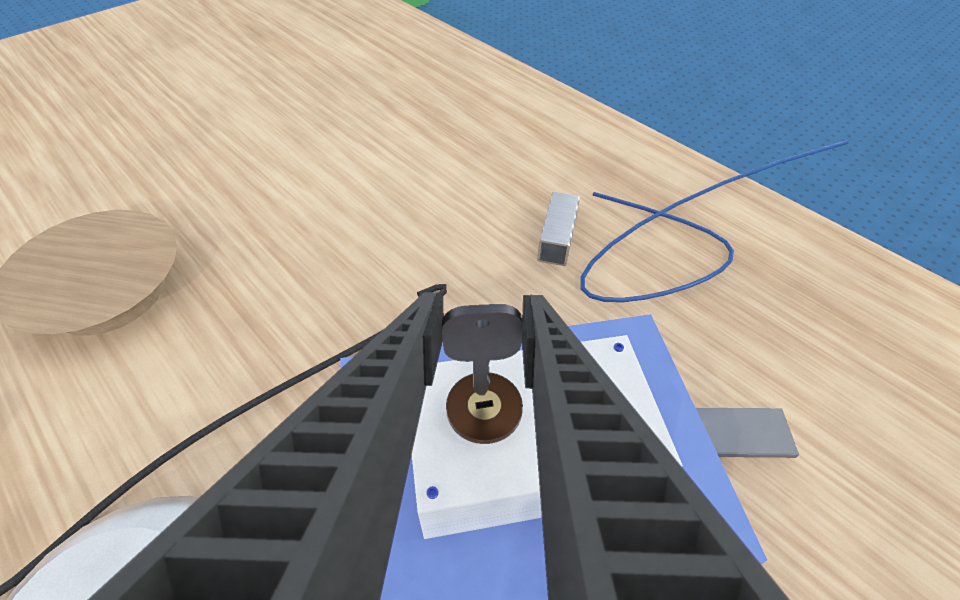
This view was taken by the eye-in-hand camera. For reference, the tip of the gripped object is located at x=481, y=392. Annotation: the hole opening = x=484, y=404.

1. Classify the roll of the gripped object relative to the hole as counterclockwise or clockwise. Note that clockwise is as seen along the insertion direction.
Clockwise
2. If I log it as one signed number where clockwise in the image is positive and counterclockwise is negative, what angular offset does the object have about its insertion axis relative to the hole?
6°
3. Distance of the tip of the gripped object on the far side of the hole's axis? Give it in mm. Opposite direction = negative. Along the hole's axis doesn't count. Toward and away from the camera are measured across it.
0.8
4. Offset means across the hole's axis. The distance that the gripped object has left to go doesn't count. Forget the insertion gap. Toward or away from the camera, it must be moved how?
Toward the camera
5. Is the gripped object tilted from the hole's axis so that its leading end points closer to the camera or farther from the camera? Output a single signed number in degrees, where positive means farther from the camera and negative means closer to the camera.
-1
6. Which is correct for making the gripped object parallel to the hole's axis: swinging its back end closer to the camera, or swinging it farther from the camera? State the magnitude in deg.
Closer, 1°
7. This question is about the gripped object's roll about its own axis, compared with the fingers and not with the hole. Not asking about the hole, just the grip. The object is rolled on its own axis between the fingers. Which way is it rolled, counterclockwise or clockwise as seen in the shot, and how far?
Counterclockwise, 6°
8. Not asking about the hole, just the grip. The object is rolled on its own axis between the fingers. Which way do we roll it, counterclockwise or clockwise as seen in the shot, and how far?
Clockwise, 6°
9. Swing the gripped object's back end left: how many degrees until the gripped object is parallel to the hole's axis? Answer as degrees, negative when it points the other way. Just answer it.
0
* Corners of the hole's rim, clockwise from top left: x=474, y=402, x=492, y=399, x=494, y=406, x=476, y=409
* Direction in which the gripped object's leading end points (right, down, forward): [-0.01, 0.64, 0.76]
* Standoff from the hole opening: 7.1 mm
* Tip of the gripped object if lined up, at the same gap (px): x=484, y=394
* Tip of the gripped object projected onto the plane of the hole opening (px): x=481, y=402
